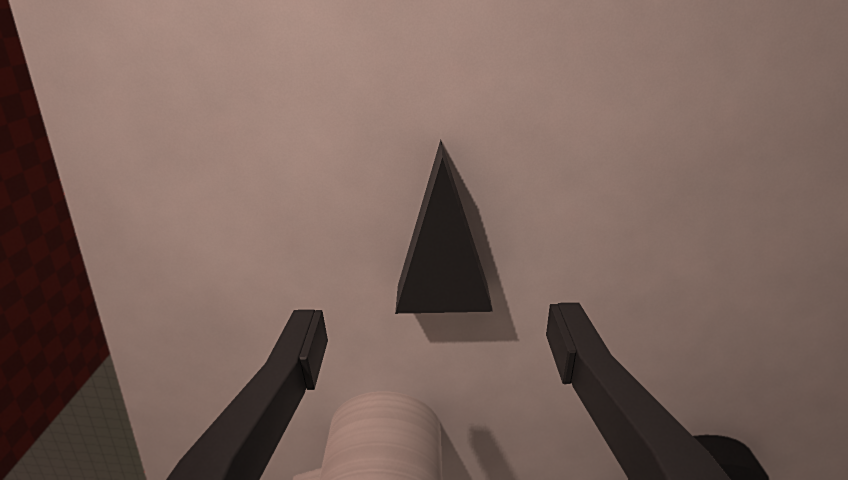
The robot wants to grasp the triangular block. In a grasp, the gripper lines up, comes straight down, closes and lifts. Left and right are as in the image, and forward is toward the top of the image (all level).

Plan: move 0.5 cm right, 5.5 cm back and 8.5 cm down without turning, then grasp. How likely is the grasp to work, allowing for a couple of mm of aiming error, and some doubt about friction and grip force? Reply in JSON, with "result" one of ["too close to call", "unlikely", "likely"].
{"result": "too close to call"}

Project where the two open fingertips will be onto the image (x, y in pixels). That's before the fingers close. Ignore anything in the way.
(375, 300) and (506, 296)
